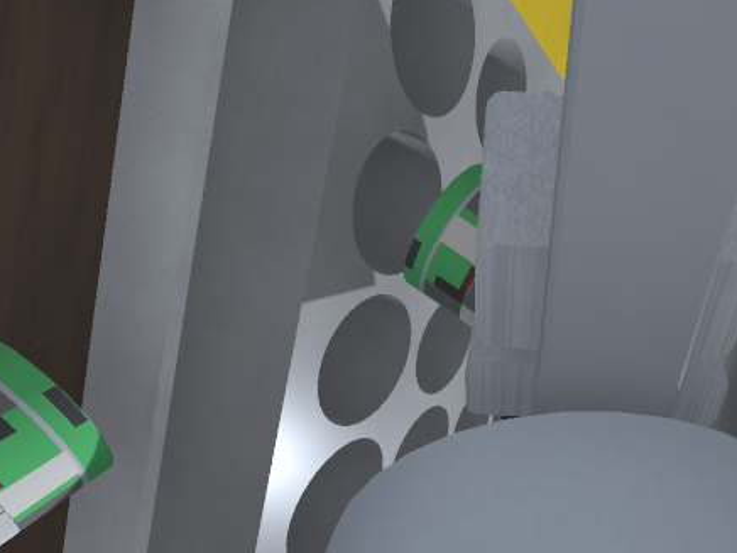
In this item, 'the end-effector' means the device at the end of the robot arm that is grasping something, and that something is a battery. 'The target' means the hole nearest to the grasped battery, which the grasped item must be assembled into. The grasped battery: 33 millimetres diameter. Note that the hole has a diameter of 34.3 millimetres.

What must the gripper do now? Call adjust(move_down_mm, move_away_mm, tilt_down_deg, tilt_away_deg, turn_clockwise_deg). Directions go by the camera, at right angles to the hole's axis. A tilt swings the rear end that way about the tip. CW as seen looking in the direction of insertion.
adjust(-1.7, -1.5, -20, -12, 0)
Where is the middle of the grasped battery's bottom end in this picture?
x=446, y=224
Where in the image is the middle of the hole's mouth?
x=402, y=206
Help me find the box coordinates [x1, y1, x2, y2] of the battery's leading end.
[402, 162, 487, 282]
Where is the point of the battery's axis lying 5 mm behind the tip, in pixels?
x=464, y=236
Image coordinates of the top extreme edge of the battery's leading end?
x=483, y=164
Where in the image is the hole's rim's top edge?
x=417, y=133
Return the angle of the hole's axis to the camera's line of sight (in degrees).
55.0°
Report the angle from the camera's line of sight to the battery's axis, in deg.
73.4°
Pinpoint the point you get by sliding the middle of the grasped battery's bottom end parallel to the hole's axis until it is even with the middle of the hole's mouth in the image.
x=404, y=214
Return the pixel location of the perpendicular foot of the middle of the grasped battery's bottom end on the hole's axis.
x=445, y=216
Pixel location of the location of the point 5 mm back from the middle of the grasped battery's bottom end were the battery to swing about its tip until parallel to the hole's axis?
x=465, y=229
